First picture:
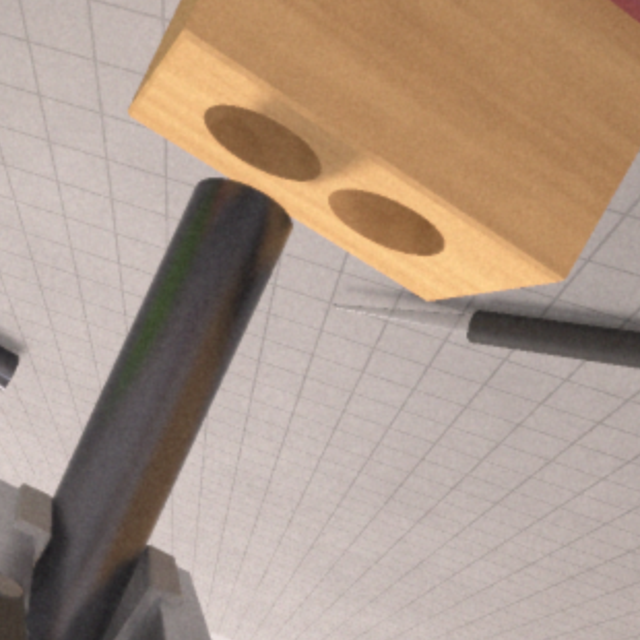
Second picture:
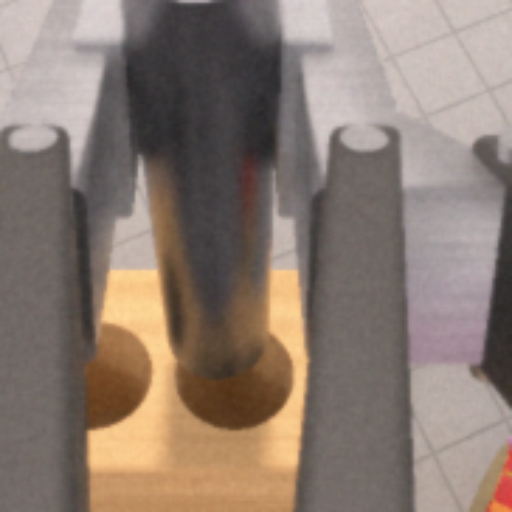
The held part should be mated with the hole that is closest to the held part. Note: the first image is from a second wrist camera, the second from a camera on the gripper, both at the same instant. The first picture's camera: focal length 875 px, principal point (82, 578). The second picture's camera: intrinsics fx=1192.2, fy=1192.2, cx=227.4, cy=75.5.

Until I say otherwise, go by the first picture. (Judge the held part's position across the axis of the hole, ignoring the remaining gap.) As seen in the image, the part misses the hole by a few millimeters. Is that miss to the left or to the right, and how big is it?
To the right, 2.1 mm
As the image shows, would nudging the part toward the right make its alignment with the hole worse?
Yes
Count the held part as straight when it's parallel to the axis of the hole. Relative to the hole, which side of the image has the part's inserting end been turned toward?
Left
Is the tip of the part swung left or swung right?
It's swung left.
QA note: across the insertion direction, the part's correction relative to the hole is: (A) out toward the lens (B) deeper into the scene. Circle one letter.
A
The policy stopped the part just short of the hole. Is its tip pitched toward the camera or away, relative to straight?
Its tip is pitched away from the camera.
